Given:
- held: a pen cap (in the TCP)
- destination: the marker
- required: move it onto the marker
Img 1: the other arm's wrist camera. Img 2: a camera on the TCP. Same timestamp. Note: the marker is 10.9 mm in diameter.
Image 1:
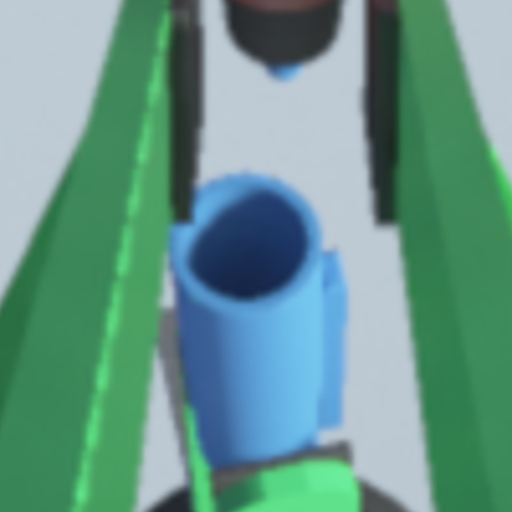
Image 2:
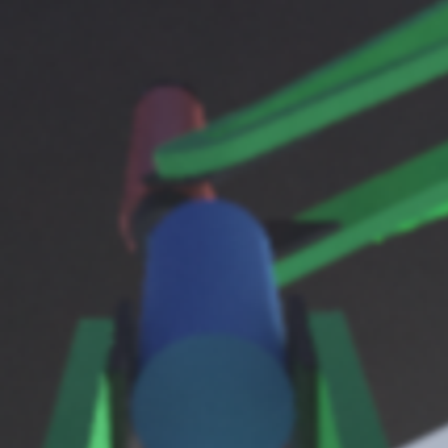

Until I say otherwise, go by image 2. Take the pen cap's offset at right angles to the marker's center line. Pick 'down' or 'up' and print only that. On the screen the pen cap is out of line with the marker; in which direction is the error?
up
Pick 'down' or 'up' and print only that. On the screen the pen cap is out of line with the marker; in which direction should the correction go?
down
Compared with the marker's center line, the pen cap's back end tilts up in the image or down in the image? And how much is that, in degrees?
down, 1°
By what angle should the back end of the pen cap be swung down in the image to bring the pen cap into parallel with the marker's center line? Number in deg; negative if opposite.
-1
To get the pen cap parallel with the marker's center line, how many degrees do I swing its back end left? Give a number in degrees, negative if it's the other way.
-1
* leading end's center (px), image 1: (245, 241)
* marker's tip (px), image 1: (283, 64)
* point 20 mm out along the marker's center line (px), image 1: (283, 170)
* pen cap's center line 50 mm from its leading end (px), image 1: (257, 417)
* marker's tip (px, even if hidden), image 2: (167, 254)
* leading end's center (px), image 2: (208, 257)
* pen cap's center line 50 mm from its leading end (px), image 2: (212, 393)
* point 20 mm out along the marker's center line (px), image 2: (167, 292)
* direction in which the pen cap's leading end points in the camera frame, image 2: [0.02, -0.33, 0.94]
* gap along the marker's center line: 22.6 mm
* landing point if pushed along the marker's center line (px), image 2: (205, 217)
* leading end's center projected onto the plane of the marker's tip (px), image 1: (240, 128)
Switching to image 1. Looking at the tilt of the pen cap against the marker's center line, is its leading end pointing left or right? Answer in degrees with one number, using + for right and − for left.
-1
